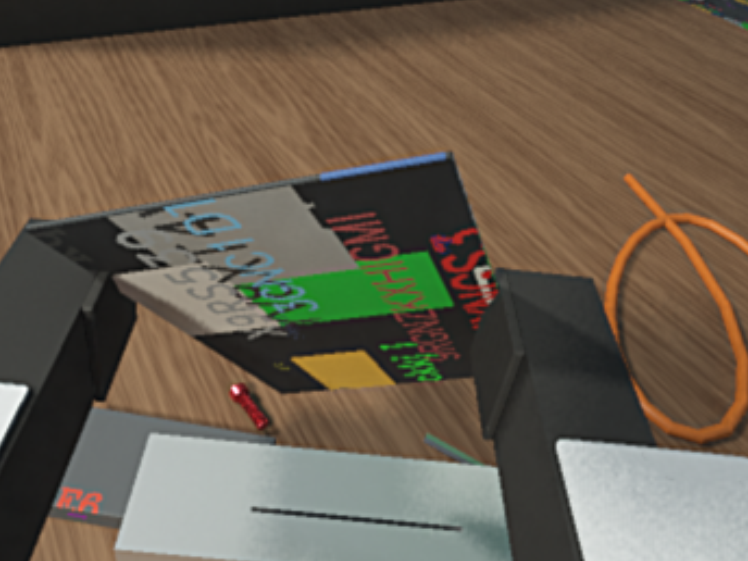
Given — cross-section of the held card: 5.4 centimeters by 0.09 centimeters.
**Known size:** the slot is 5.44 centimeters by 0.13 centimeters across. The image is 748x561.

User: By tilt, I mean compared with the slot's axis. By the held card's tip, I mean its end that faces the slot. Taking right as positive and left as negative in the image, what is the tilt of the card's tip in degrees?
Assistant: 17°

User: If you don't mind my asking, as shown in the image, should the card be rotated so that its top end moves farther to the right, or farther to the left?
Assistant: Its top end should move 17° farther to the right.

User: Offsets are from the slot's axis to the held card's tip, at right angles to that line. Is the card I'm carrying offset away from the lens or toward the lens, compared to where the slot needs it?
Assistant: It's offset away from the lens.

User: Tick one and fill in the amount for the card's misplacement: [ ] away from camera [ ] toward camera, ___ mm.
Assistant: Away from camera, 2.4 mm

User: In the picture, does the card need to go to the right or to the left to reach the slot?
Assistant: It needs to go to the left.

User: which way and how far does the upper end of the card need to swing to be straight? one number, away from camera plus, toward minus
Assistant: +29°

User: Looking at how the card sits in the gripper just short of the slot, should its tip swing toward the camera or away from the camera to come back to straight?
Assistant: Its tip should swing 29° toward the camera.
